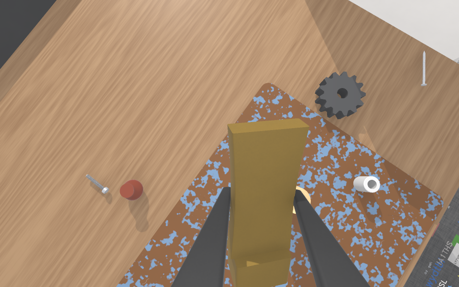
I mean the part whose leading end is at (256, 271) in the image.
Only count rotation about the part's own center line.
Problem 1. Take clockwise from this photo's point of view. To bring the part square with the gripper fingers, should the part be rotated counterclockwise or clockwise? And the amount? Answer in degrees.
Clockwise, 16.3 degrees
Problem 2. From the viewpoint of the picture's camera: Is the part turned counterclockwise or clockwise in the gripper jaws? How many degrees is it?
Counterclockwise, 16.3 degrees
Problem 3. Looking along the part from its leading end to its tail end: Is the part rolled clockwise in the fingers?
Yes
